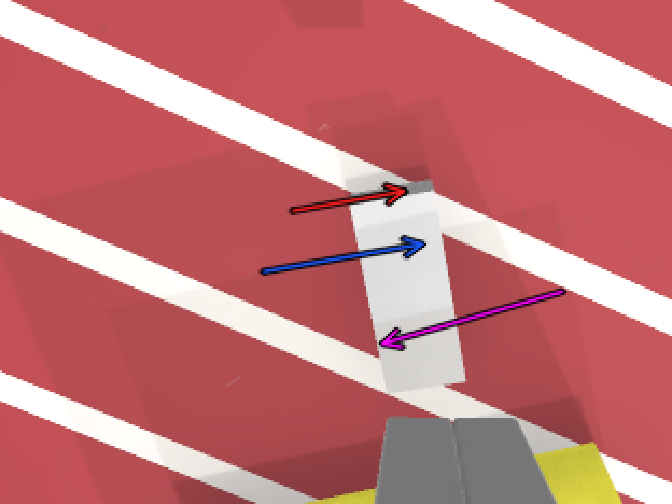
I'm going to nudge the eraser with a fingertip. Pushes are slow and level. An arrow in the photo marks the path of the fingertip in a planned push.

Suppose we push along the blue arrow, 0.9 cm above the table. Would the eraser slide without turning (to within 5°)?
No
